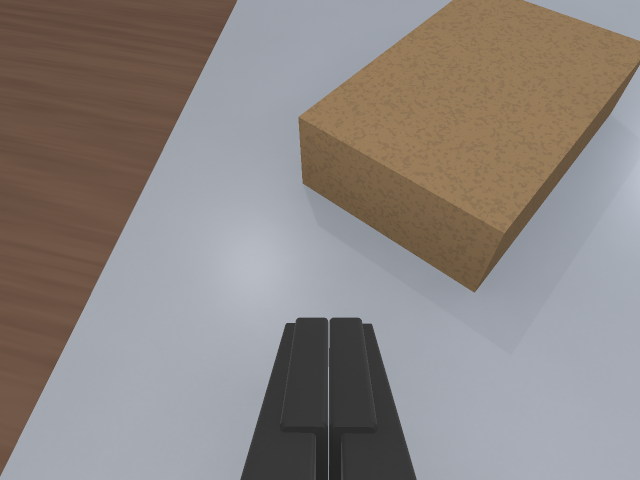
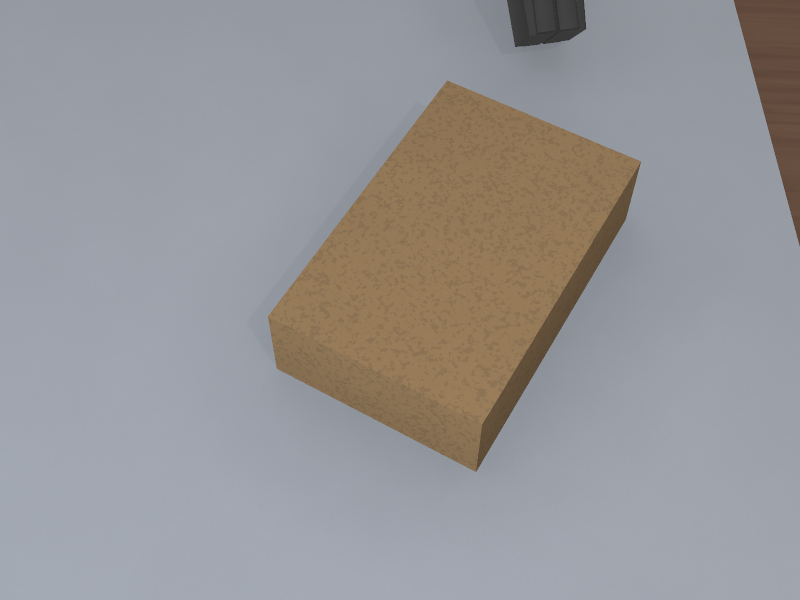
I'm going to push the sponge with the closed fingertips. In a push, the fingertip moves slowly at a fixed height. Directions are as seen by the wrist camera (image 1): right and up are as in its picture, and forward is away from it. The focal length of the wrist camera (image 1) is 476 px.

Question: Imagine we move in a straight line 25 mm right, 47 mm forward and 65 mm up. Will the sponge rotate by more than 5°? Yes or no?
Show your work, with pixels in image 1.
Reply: The push goes from (328, 369) to (405, 117).
In image 1, it goes mostly up.
The center of mass is at (474, 115).
The push's line passes left of the center of mass.
Pushing up, left of the center of mass, turns it clockwise.
Answer: Yes
